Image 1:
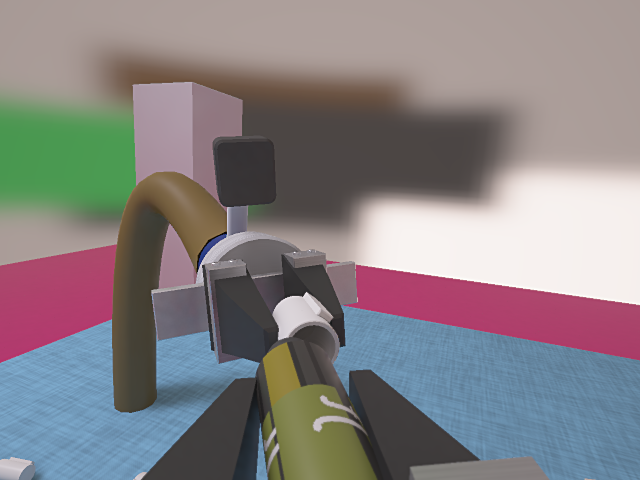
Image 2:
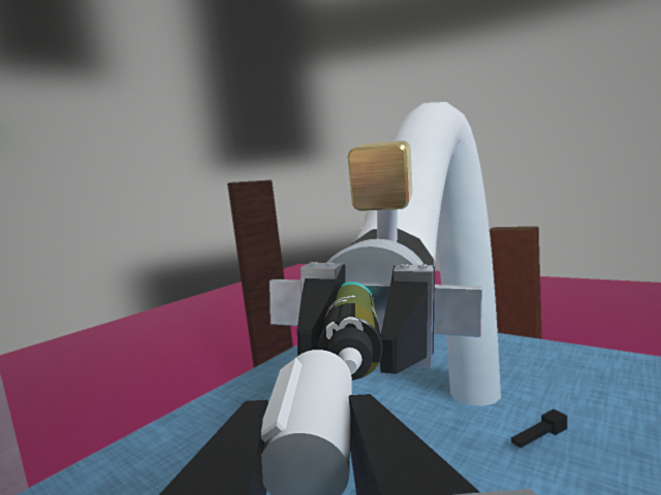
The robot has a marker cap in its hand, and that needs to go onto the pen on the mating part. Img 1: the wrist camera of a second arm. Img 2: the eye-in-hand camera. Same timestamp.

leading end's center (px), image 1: [312, 349]
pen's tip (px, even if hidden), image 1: [285, 347]
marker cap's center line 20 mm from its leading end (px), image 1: [300, 328]
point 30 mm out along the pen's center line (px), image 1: [273, 307]
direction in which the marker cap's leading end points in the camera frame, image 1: [0.23, 0.09, -0.97]
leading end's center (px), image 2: [319, 378]
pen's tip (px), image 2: [349, 367]
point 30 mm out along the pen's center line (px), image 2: [347, 424]
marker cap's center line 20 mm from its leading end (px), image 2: [311, 426]
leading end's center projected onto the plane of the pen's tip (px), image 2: [319, 376]
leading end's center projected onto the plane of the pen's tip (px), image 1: [313, 351]
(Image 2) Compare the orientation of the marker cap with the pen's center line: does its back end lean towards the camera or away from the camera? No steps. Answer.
away
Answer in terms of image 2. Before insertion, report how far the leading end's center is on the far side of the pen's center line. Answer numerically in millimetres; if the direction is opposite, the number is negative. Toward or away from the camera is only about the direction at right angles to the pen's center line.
+4.1
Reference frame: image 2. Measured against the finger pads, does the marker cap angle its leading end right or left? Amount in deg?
right, 9°
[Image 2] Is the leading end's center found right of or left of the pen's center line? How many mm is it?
left, 8.2 mm
